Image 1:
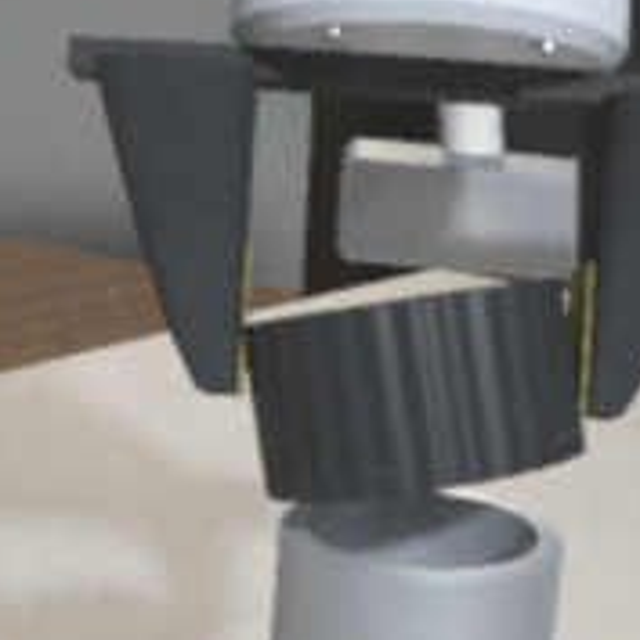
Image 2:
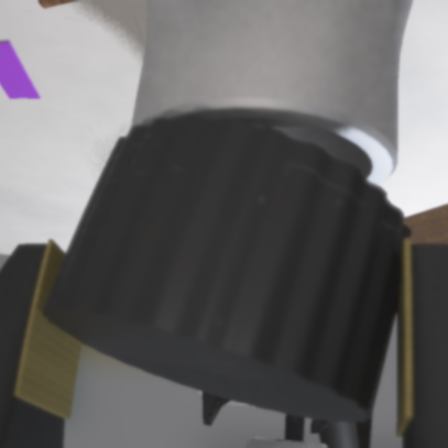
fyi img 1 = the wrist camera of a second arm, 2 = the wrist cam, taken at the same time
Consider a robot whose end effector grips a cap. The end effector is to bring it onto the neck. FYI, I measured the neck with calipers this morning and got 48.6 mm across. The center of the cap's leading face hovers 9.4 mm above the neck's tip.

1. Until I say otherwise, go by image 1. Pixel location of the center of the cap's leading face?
(426, 471)

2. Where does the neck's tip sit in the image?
(421, 527)

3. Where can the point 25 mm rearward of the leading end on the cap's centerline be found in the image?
(404, 325)

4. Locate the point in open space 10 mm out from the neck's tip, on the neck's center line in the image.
(426, 471)

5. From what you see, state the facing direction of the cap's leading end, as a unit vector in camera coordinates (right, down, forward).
[0.16, 0.99, 0.05]

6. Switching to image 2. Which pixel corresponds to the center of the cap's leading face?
(257, 213)

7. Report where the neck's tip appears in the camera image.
(262, 165)

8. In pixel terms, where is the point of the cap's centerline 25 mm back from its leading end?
(211, 349)

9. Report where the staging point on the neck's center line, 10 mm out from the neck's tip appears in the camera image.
(257, 218)

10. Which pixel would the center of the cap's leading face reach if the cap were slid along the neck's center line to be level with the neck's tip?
(261, 162)

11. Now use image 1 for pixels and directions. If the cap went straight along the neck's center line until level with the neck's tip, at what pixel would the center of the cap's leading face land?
(421, 524)

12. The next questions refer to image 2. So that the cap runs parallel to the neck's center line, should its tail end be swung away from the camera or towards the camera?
away

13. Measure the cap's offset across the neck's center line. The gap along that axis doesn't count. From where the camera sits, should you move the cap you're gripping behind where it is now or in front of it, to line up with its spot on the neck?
Behind

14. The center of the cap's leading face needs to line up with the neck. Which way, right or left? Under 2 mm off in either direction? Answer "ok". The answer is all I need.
ok

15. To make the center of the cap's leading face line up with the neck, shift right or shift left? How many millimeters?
right, 0.2 mm

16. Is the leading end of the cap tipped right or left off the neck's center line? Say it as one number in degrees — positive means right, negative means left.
14

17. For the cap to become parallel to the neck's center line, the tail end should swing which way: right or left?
right
